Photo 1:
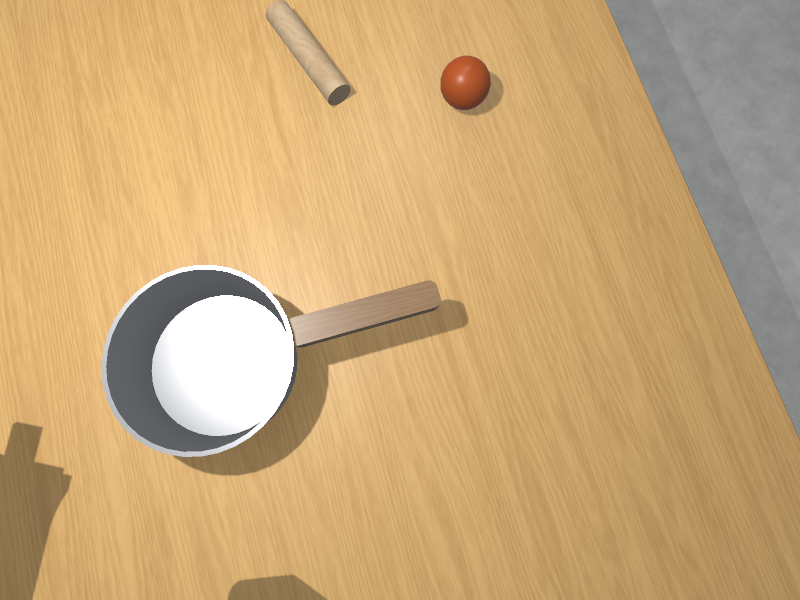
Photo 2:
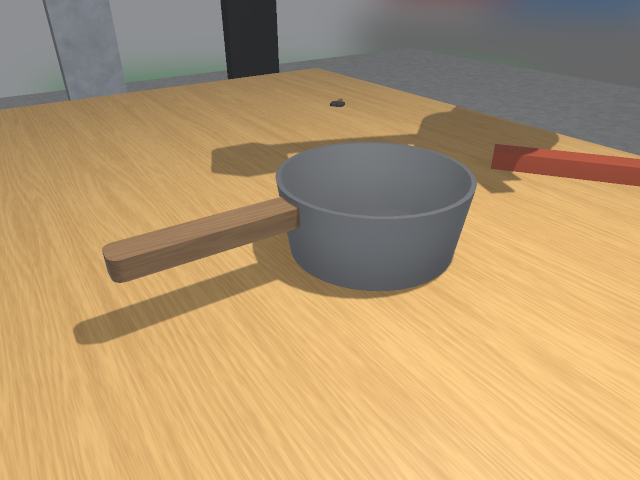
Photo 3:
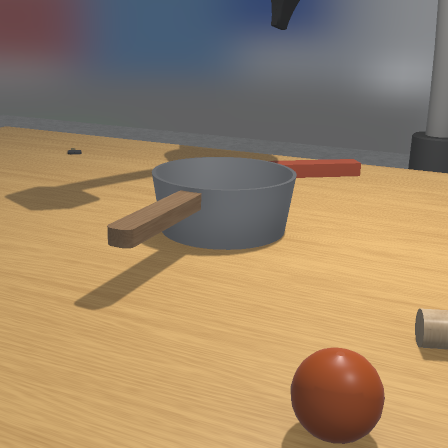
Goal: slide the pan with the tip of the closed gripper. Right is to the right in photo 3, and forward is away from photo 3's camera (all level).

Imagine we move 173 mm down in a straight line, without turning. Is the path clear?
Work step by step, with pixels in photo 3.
Path of the gripper's tip: (278, 28) to (271, 182)
Height above the table: 193 mm to 21 mm
Nothing is in the way.
Answer: Yes
